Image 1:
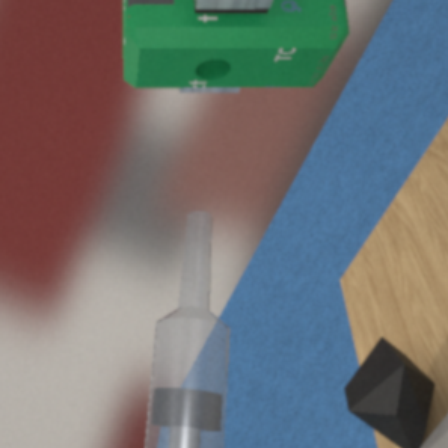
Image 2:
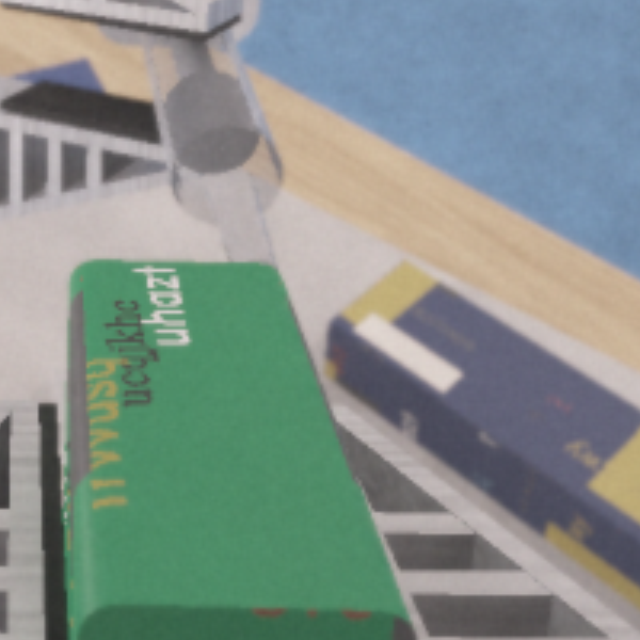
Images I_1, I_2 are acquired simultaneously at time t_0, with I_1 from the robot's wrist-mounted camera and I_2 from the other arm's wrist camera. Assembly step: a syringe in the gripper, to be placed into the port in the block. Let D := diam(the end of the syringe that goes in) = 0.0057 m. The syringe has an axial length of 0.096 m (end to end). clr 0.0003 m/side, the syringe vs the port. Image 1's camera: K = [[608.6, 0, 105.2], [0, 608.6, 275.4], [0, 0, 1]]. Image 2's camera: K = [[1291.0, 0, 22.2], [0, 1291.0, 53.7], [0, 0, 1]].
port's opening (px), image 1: [213, 69]
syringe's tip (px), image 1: [200, 215]
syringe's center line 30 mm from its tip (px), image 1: [189, 372]
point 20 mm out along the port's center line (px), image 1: [218, 169]
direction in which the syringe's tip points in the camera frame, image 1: [0.11, -0.96, 0.28]
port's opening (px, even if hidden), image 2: [168, 423]
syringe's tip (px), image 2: [256, 277]
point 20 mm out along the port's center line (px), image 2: [151, 311]
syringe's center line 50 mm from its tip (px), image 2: [198, 79]
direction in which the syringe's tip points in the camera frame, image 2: [-0.01, 0.39, -0.92]
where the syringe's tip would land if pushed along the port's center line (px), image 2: [300, 408]
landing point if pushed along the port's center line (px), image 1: [194, 101]
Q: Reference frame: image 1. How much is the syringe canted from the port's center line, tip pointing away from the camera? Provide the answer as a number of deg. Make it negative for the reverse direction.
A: +2
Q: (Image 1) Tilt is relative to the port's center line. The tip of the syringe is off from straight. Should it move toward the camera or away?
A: toward
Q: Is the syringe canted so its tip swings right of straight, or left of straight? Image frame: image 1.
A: Right
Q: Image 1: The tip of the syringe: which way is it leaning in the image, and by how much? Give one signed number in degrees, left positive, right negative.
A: -6°
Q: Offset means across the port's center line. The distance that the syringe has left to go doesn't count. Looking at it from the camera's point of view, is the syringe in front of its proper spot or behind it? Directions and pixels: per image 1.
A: behind
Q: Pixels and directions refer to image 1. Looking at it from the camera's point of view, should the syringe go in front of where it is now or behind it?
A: front
